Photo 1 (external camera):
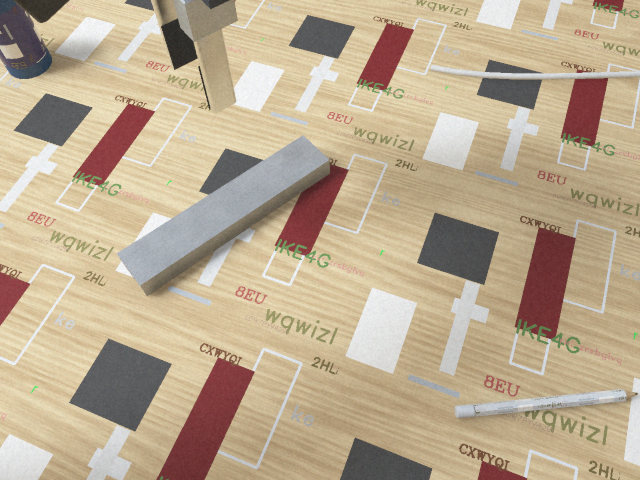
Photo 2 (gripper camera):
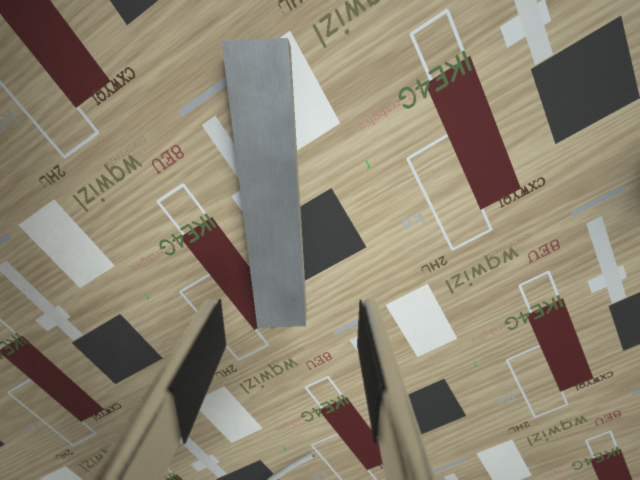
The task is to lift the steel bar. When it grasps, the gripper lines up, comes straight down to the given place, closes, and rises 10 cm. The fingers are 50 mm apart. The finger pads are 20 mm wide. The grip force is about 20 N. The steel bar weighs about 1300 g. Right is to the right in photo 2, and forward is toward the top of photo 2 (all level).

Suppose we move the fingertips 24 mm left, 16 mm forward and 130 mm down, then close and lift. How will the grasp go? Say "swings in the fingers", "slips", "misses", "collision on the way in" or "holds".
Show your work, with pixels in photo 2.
Open fingertips: (238, 201) and (306, 201)
Their height above the table: 9 mm
Way in: clear.
The fingers overlap it by 12 mm from their tips.
Width at the pads: 40 mm
Once gripped, the pads press on it head-on.
Weight: about 1300 g
Center of mass: (272, 202), 1 mm horizontally from the middle of where it's gripped
The pads can hold that.
Answer: holds
